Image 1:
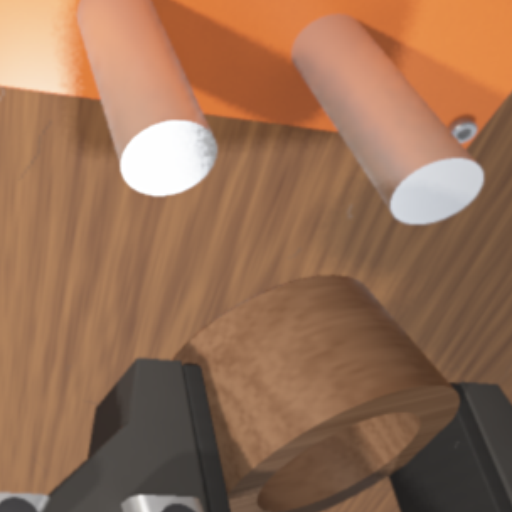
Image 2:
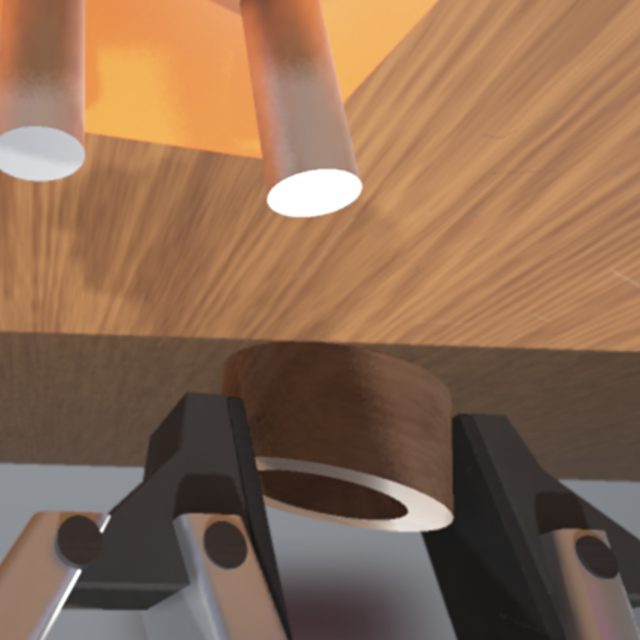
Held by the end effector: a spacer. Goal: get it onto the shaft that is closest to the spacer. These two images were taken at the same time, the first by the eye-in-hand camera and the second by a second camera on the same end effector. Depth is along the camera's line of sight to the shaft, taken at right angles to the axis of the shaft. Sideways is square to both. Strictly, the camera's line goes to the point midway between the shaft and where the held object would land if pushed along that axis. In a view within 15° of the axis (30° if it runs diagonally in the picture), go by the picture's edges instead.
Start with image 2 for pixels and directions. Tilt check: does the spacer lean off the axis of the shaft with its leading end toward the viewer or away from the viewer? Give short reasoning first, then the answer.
If it were straight, the spacer would be seen about 75° from end-on
It's seen about 68° from end-on
Its tail end leans 75 - 68 = 7° toward the viewer, so its leading end points away from the viewer
=> Away
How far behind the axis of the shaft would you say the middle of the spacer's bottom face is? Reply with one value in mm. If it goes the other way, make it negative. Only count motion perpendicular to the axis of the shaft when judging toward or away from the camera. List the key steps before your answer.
Image 2: leading end at (330, 385), shaft at (313, 194)
Image 1: leading end at (262, 353), shaft at (169, 159)
Let g be the gap along the axis, d the offset away from image 2's camera, and s the offset to the right in image 2
s ≈ -2.4 mm
In image 2 it looks 26.5 mm out along the axis: 0.87 g + 0.49 d + 0.01 s = 26.5
In image 1 it looks 26.4 mm out along the axis: 0.68 g - 0.73 d - 0.01 s = 26.4
Solving: g = 33.3 mm, d = -5.1 mm
=> -5.1
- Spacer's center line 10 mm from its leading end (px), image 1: (310, 424)
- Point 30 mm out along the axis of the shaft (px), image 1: (227, 315)
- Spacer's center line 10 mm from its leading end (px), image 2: (324, 456)
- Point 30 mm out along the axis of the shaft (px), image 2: (345, 370)
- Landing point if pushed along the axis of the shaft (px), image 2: (295, 182)
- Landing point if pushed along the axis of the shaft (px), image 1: (191, 175)
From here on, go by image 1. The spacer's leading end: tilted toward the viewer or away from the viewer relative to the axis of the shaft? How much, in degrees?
Toward, 8°
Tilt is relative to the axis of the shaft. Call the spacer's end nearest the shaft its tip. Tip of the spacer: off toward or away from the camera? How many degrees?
Toward, 8°
